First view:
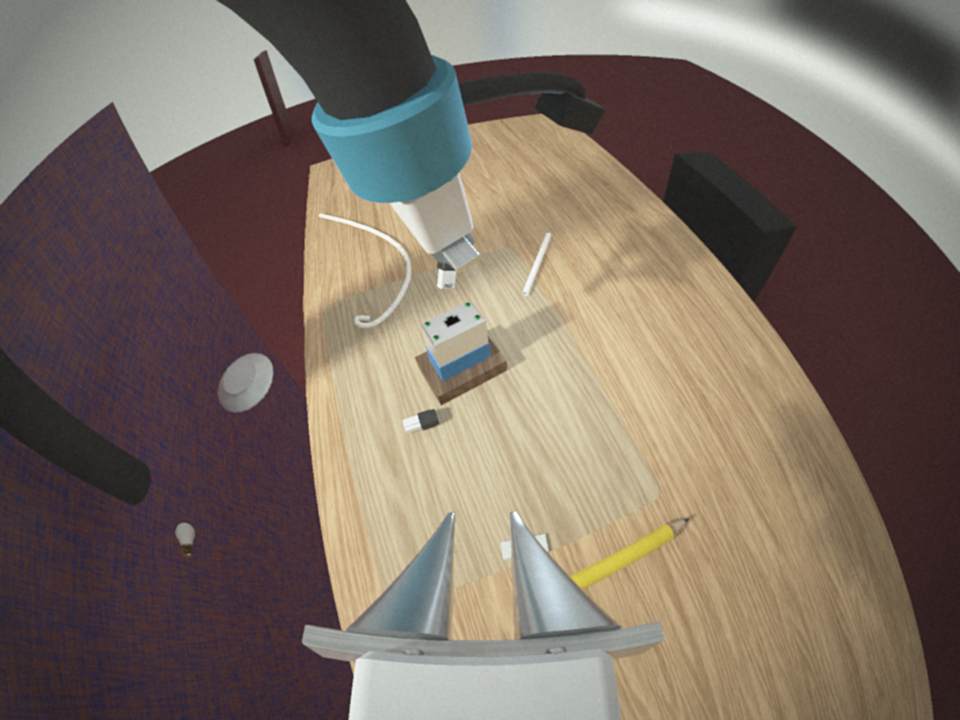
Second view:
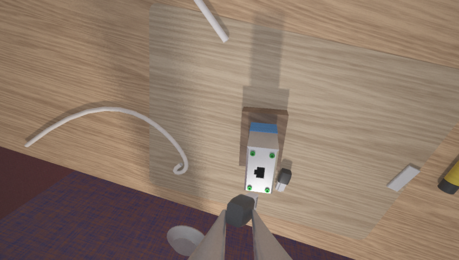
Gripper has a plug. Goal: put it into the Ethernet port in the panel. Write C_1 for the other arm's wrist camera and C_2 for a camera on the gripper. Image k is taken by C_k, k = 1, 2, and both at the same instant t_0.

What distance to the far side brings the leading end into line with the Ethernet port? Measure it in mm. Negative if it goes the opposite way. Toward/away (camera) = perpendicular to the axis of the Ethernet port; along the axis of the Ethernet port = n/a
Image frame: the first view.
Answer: -4.6
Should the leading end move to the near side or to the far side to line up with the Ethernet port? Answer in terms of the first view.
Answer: near side
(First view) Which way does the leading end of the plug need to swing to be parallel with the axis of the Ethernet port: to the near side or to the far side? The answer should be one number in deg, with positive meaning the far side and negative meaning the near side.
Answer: 29
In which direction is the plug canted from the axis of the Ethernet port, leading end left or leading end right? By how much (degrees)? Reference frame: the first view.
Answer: left, 16°
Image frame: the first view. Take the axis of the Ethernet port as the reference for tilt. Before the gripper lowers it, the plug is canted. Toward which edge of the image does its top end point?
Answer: Right
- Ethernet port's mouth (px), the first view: (452, 321)
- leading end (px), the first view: (445, 287)
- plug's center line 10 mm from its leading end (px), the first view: (447, 275)
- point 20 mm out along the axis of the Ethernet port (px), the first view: (449, 305)
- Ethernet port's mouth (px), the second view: (260, 172)
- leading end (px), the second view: (253, 200)
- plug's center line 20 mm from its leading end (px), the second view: (242, 208)
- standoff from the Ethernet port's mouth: 37.0 mm
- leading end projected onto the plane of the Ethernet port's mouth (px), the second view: (255, 170)
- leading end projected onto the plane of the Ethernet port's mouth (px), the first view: (451, 317)
